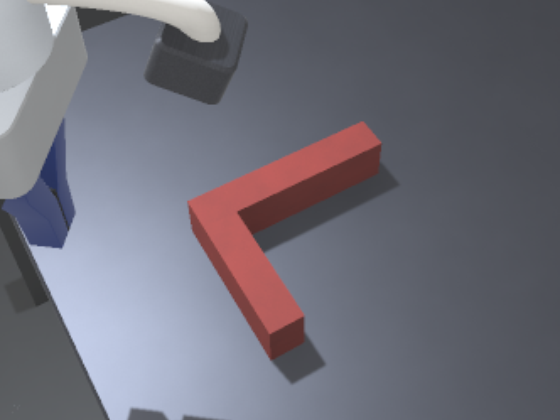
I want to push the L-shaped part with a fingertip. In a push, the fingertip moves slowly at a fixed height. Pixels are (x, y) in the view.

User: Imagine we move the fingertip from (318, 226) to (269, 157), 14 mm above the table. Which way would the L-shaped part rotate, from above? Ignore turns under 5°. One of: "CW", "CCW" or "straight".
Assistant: CCW
